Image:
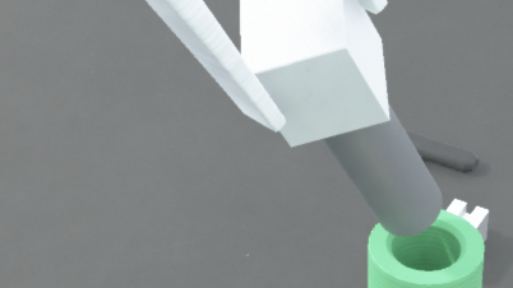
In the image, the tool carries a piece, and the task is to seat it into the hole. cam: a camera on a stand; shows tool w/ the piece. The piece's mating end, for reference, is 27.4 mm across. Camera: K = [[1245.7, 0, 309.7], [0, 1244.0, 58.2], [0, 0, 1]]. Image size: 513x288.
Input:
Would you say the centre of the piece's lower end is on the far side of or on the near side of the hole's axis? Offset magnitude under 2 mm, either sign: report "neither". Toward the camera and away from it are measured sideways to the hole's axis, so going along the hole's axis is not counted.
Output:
far side
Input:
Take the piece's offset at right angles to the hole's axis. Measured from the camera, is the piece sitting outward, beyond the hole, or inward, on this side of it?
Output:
Outward
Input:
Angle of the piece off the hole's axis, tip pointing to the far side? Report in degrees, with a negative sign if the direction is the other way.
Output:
20
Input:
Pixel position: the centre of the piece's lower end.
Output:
(409, 206)
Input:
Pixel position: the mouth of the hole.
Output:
(426, 243)
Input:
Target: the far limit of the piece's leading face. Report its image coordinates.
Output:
(406, 177)
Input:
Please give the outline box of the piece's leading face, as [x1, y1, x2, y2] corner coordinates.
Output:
[376, 176, 442, 236]
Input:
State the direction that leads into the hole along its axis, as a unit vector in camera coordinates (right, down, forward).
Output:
[0.02, 0.84, 0.54]
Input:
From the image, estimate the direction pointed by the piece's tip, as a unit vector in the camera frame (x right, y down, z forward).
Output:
[0.37, 0.58, 0.72]
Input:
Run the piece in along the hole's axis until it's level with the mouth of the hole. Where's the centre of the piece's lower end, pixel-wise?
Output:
(408, 231)
